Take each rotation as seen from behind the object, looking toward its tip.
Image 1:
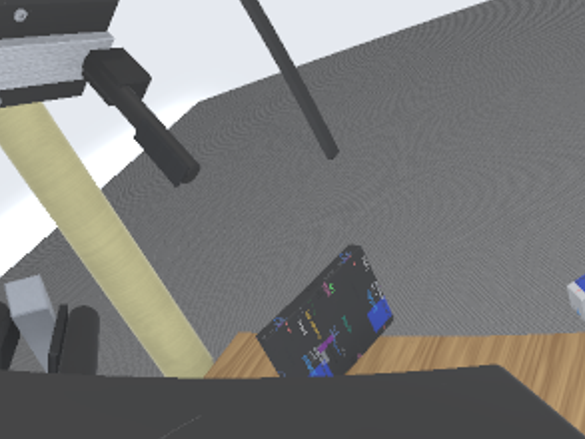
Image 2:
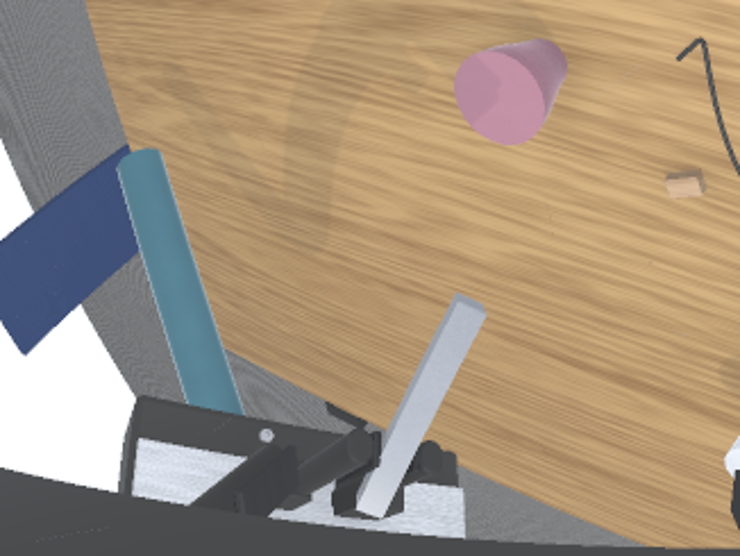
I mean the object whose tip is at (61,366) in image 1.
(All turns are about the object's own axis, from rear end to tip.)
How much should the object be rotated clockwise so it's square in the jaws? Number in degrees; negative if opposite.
18.0
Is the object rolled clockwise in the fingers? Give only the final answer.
No
